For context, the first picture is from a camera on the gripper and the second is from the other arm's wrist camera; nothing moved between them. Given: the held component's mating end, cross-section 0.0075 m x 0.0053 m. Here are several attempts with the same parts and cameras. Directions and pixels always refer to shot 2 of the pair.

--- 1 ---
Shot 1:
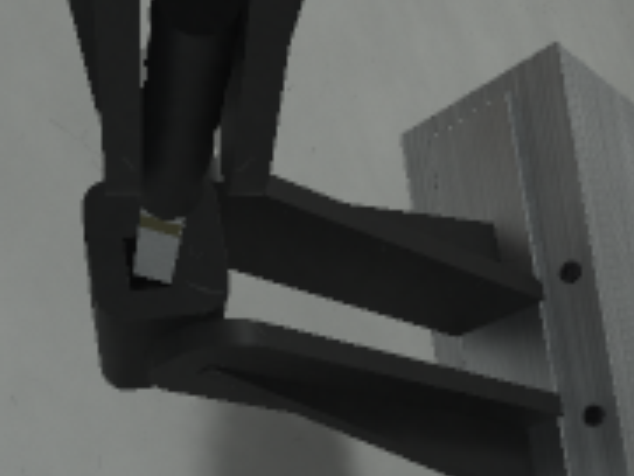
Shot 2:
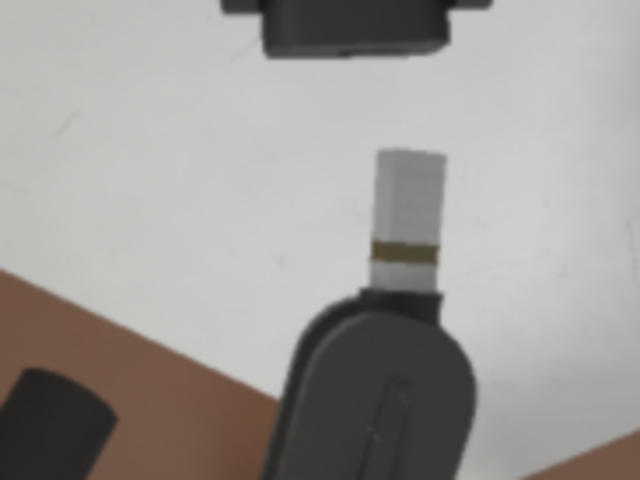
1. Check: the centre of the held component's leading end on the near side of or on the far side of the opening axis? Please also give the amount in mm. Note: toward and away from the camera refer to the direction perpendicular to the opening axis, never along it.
0 mm
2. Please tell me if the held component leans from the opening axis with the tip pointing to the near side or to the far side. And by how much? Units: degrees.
5° to the far side
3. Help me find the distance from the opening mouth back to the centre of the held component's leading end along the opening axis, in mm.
12

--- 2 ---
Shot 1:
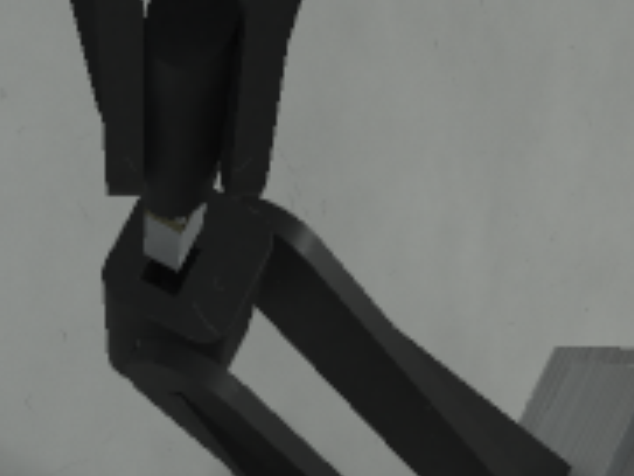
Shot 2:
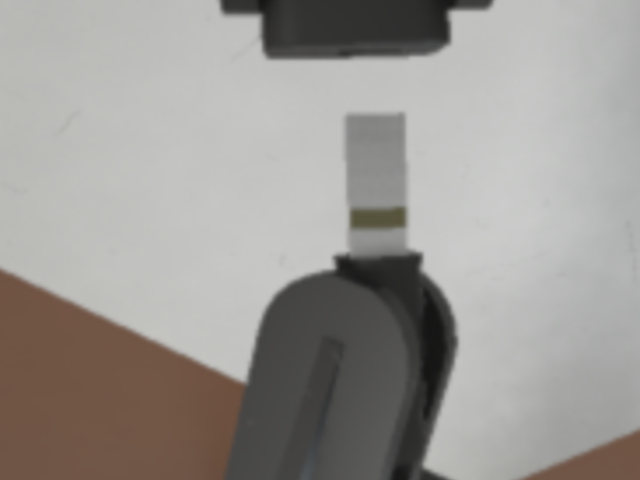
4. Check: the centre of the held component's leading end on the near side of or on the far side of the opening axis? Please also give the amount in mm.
0 mm
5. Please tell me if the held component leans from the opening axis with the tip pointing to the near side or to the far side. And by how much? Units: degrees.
0°
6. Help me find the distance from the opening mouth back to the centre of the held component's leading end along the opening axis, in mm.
7

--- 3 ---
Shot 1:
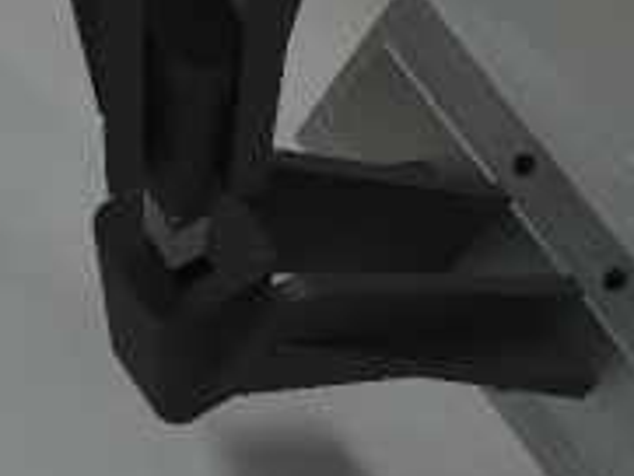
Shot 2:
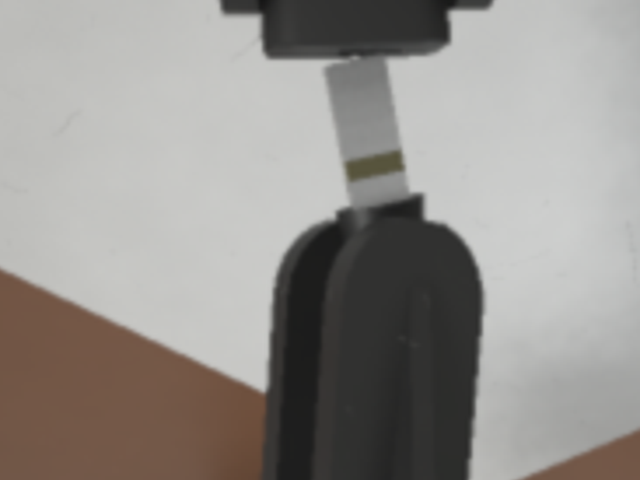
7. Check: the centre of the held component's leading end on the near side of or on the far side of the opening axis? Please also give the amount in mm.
0 mm
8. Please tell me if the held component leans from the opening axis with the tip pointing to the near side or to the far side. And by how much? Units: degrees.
2° to the near side
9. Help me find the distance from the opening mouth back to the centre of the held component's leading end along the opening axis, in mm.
1
